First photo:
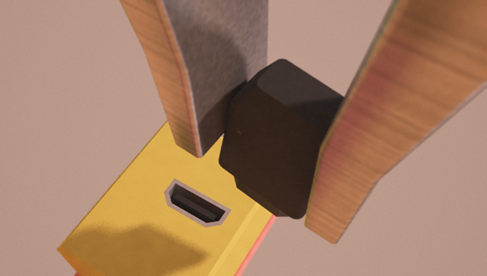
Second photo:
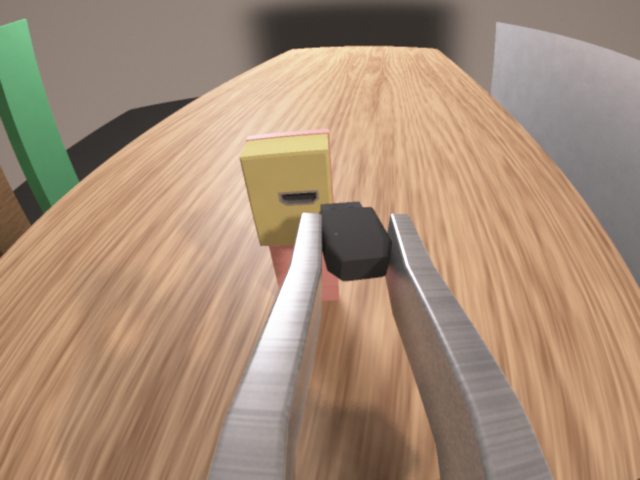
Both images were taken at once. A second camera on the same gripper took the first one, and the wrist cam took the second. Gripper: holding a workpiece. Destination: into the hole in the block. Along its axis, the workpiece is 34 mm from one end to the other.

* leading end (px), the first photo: (262, 194)
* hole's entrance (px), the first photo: (194, 204)
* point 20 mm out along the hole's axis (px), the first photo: (183, 159)
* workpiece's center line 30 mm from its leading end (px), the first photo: (298, 108)
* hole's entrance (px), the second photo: (298, 198)
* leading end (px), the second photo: (339, 207)
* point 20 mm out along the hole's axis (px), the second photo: (295, 228)
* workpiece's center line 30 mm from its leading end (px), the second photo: (361, 260)
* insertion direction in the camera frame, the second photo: [0.01, -0.64, 0.77]
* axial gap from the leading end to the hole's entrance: 14.3 mm
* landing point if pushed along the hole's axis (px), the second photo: (338, 187)
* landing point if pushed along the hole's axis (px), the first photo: (261, 224)
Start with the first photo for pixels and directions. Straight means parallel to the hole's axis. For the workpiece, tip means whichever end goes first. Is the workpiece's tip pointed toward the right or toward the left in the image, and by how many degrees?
Toward the left, 10°
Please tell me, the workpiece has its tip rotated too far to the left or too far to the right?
Too far to the left.
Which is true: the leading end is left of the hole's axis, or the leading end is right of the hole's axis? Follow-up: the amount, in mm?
right, 14.7 mm
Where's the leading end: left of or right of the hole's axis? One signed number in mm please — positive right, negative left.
+14.7
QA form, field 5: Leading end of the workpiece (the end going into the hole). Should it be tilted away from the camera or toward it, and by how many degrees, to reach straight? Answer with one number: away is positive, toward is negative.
-3°
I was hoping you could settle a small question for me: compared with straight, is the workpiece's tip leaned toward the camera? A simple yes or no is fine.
No
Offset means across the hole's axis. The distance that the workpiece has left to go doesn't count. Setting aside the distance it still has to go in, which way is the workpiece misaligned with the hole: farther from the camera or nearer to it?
Nearer
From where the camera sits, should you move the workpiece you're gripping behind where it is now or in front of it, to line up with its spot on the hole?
Behind
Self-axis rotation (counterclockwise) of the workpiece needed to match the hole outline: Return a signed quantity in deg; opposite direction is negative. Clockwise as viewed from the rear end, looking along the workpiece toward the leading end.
+4
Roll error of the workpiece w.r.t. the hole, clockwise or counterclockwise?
clockwise
